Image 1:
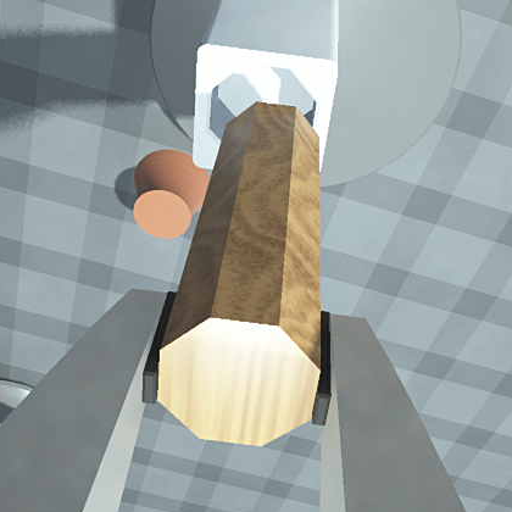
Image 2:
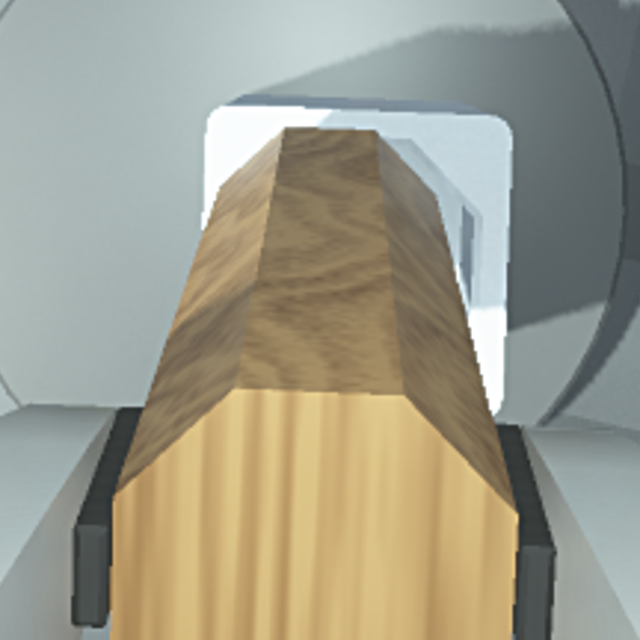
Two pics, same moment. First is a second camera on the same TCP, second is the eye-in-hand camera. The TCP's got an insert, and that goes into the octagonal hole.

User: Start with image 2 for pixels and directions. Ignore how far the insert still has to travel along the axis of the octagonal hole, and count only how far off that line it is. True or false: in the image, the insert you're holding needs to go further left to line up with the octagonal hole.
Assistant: False
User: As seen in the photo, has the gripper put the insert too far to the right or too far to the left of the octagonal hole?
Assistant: It has put it too far to the left.
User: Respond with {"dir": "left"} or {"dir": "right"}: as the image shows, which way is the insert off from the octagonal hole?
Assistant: {"dir": "left"}
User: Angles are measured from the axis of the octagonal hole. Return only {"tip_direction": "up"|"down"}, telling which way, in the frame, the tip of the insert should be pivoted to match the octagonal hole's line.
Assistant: {"tip_direction": "down"}
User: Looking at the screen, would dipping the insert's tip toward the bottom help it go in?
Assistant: Yes
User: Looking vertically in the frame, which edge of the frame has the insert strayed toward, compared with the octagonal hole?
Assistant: The top edge
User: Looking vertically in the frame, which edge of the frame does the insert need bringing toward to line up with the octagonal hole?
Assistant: The bottom edge
